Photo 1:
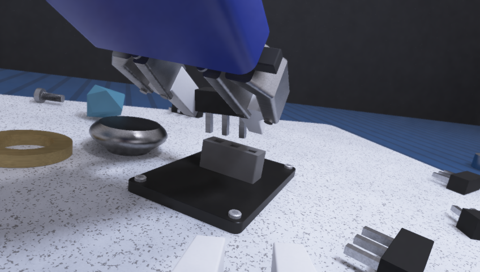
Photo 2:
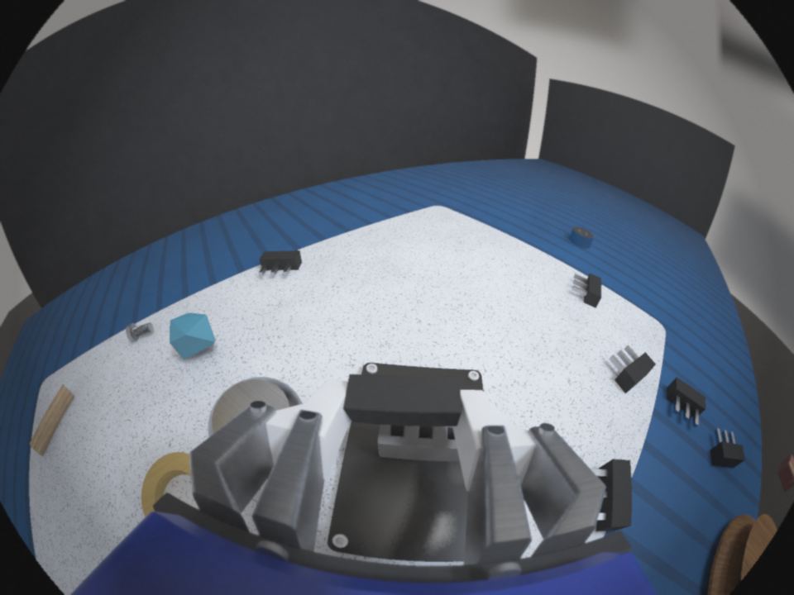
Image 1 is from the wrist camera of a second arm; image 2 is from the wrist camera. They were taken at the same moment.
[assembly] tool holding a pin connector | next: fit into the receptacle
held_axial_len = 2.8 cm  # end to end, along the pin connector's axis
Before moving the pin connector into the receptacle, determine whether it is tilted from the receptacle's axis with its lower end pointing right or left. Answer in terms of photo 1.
right

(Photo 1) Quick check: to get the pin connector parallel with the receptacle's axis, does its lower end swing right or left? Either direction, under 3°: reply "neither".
left

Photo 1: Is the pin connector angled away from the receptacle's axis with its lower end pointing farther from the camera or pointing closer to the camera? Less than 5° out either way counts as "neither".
neither

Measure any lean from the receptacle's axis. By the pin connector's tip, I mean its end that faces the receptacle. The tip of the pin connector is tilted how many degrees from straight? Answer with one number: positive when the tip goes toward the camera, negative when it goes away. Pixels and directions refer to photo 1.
-4°

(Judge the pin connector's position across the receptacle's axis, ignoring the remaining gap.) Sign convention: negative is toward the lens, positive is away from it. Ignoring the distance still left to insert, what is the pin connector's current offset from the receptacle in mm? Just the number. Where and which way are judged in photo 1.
4.8

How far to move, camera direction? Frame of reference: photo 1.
4.8 mm toward the camera.
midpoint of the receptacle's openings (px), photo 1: (234, 145)
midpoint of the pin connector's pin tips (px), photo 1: (225, 134)
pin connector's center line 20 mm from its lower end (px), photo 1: (225, 104)
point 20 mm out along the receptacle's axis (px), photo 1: (239, 114)
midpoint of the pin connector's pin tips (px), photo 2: (407, 422)
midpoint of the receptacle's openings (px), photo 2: (425, 431)
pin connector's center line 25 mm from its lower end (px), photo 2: (402, 397)
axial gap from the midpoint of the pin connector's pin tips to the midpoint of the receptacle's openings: 4.7 mm
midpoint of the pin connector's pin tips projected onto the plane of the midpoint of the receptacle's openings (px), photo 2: (406, 426)
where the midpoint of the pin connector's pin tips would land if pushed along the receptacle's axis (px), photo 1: (224, 141)
